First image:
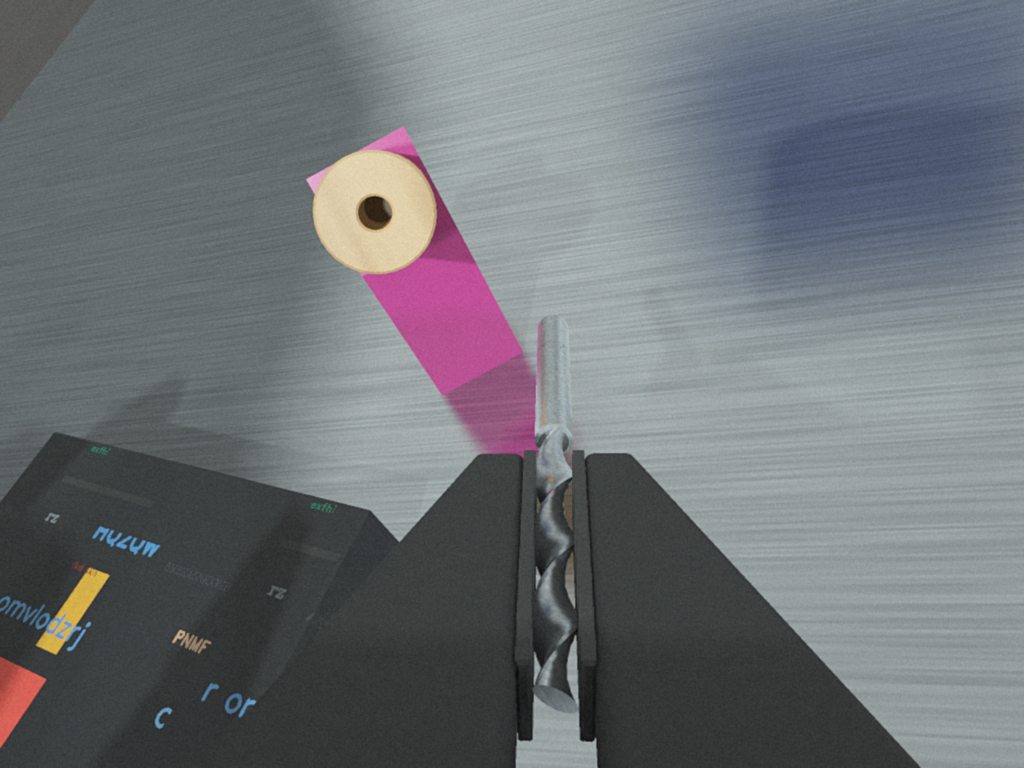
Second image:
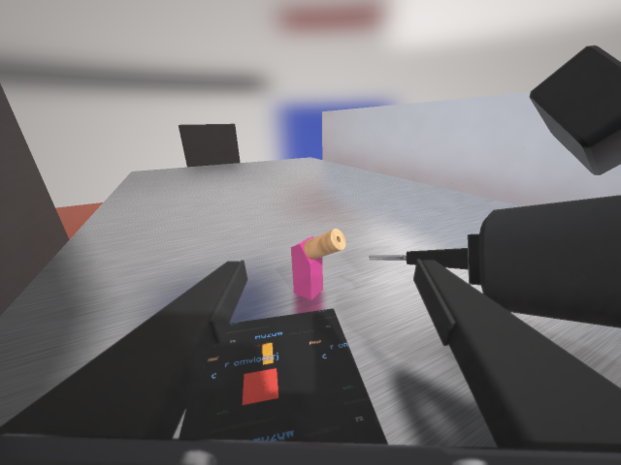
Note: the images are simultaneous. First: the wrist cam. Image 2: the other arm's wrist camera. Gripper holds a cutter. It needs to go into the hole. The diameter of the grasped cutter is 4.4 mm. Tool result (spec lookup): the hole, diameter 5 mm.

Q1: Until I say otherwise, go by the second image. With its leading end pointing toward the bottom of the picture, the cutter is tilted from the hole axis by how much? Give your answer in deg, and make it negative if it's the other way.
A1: -12
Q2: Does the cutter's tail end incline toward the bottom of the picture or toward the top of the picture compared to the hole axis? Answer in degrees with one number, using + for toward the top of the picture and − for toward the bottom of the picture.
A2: -12
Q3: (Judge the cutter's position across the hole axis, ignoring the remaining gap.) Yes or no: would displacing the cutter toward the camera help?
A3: Yes
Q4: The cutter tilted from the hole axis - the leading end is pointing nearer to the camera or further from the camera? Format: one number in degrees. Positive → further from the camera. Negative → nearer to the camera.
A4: 12
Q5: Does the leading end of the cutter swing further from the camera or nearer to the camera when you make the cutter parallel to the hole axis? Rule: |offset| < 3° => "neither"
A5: nearer
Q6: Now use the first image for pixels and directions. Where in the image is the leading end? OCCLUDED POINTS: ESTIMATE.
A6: (553, 327)
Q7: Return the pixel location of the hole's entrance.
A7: (375, 213)
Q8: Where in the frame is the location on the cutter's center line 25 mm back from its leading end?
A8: (553, 418)
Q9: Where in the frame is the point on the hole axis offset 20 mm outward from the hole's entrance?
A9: (368, 222)
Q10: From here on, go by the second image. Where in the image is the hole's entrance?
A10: (338, 239)
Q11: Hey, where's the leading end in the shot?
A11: (370, 257)
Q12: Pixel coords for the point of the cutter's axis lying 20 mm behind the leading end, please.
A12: (390, 257)
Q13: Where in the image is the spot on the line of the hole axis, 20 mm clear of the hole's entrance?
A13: (359, 231)
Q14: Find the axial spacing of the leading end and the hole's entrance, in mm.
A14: 9.4
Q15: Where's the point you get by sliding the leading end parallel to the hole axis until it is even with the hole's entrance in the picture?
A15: (360, 260)
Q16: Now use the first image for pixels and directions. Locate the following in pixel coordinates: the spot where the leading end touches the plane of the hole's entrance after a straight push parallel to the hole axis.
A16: (543, 316)
